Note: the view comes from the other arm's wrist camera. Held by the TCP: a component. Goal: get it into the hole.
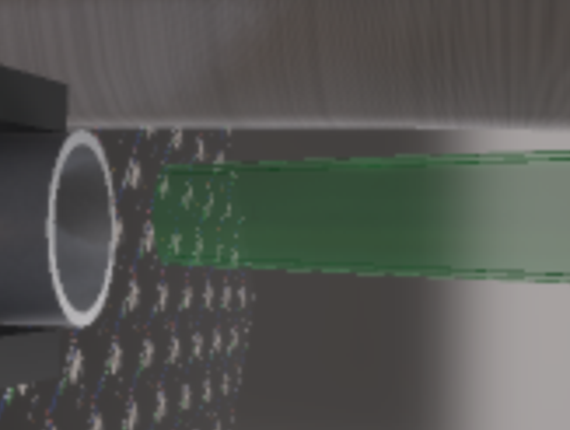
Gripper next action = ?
It's lined up and straight, so guide it straight in.
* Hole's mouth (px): (84, 228)
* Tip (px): (166, 214)
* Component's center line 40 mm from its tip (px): (526, 216)
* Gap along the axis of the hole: 10.0 mm
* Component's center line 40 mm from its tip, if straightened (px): (526, 215)
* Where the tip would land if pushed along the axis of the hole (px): (85, 214)
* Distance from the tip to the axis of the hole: 1.7 mm
